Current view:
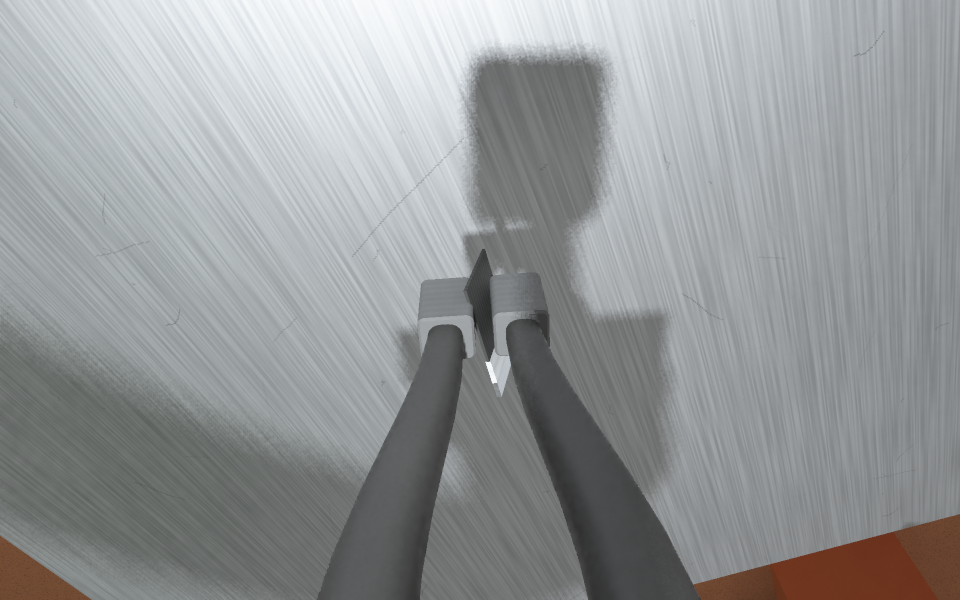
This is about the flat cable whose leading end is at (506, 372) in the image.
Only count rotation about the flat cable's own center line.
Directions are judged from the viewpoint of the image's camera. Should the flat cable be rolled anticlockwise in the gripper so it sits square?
yes
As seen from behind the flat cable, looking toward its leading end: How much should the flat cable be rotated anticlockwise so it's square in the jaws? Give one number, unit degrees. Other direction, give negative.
15.4
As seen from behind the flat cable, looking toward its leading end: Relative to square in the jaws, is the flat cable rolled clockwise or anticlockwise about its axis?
clockwise
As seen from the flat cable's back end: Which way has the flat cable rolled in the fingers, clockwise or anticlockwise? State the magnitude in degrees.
15.4° clockwise
